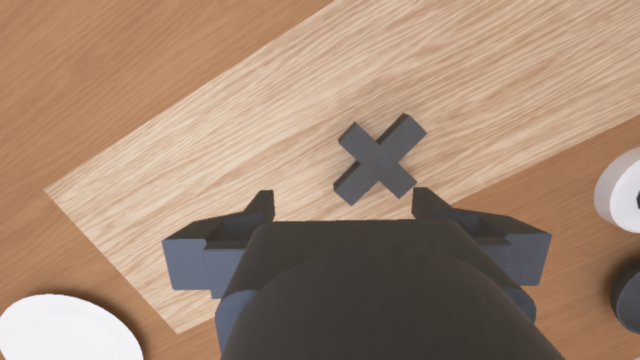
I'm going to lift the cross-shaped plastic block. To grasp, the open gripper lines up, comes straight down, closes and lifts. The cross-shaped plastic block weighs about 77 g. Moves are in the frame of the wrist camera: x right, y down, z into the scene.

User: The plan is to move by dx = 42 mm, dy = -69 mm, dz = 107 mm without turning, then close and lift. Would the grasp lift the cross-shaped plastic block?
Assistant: No.

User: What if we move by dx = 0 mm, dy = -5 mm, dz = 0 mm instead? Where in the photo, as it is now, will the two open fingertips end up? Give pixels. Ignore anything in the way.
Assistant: (274, 194) and (412, 191)

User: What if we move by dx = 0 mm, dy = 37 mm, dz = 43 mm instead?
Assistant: (284, 250) and (391, 249)

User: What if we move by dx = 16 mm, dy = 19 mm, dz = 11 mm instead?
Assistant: (303, 232) and (432, 230)

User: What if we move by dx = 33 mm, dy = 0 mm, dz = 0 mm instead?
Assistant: (334, 202) and (473, 200)
